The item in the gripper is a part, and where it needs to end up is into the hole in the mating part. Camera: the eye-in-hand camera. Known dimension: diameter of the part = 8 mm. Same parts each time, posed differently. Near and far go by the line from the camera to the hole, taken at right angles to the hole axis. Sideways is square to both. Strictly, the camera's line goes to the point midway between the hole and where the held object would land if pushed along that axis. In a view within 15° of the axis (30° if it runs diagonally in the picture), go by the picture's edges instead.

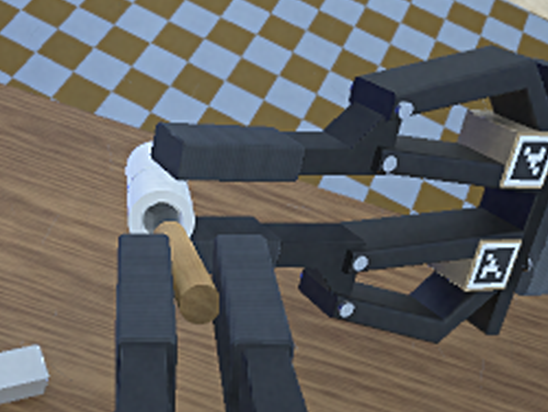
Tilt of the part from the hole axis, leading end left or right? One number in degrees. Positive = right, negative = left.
-5
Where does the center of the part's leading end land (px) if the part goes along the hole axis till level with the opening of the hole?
(167, 221)
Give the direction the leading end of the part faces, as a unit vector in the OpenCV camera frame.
[-0.06, -0.27, 0.96]

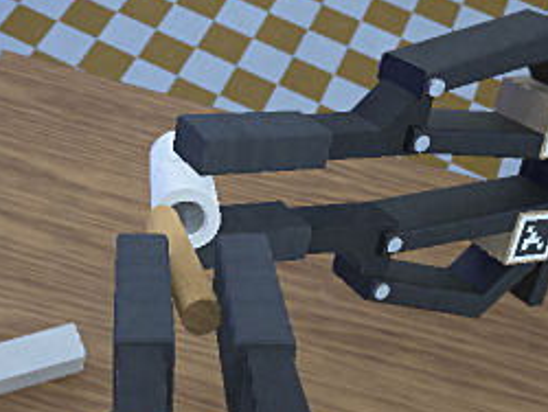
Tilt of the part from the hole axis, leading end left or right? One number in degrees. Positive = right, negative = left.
-9
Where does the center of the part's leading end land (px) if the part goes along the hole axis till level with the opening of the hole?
(160, 210)
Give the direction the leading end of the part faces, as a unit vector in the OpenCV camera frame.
[-0.12, -0.42, 0.90]

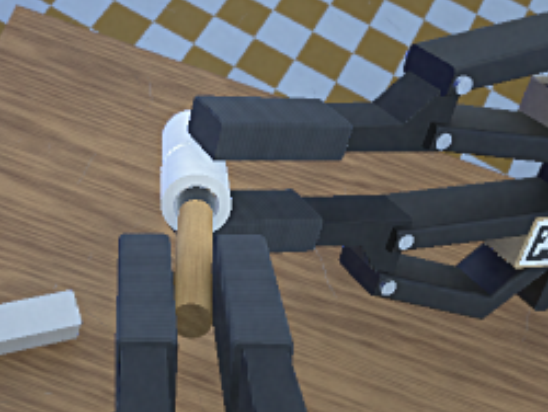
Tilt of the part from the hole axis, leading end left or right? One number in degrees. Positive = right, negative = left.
3
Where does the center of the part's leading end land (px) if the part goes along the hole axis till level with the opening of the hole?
(195, 211)
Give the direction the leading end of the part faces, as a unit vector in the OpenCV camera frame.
[0.11, -0.47, 0.87]

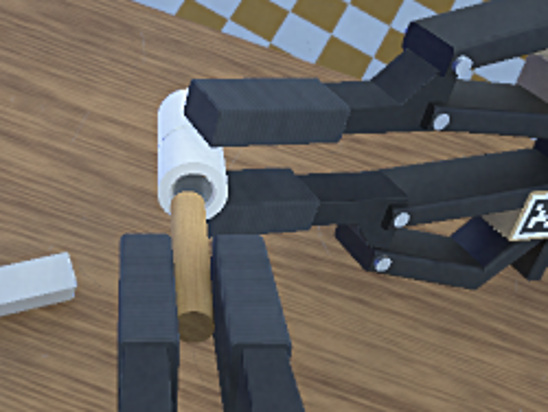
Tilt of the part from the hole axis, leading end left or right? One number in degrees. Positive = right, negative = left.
0
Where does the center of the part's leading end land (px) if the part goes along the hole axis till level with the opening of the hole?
(187, 199)
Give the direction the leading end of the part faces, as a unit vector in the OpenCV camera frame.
[0.06, -0.55, 0.83]

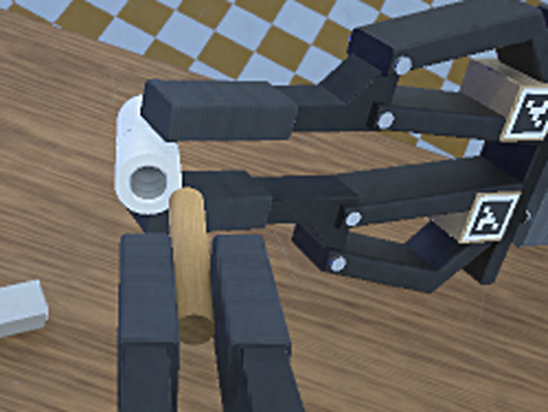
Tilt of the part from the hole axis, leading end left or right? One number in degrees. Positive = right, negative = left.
1
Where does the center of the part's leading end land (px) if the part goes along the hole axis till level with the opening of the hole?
(183, 181)
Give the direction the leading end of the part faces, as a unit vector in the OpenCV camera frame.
[0.04, -0.59, 0.81]

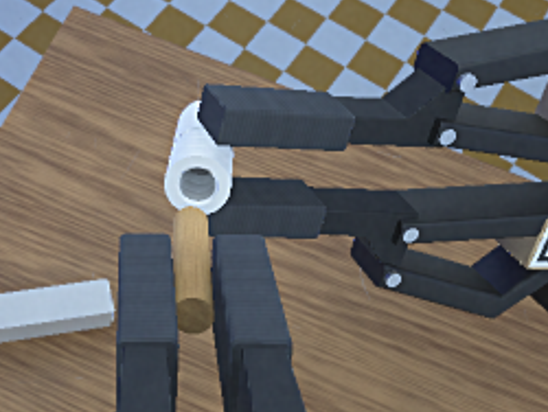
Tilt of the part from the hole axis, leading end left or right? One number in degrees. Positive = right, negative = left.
-4
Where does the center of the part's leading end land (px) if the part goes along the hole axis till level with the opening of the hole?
(195, 193)
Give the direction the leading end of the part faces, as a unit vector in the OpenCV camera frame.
[0.08, -0.41, 0.91]

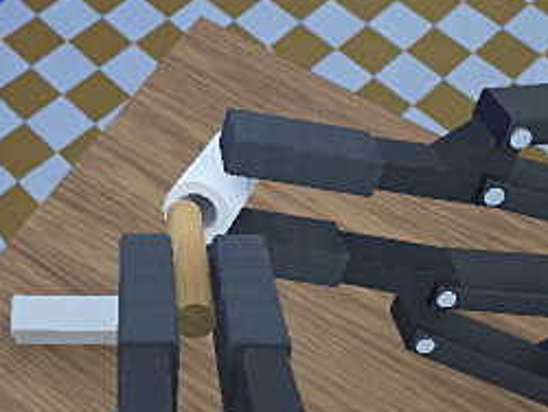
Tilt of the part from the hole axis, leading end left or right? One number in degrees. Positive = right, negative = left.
-19
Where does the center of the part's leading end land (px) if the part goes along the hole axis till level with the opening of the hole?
(187, 210)
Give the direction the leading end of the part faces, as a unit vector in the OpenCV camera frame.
[0.03, -0.47, 0.88]

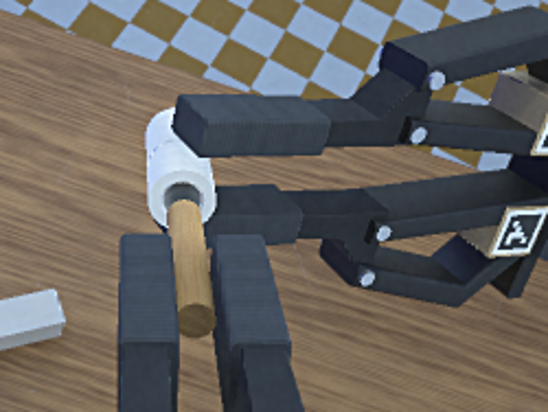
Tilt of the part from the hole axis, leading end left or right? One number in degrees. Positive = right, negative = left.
0
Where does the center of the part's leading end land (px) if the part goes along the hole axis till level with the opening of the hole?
(182, 200)
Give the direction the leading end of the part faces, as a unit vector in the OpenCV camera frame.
[0.03, -0.47, 0.88]
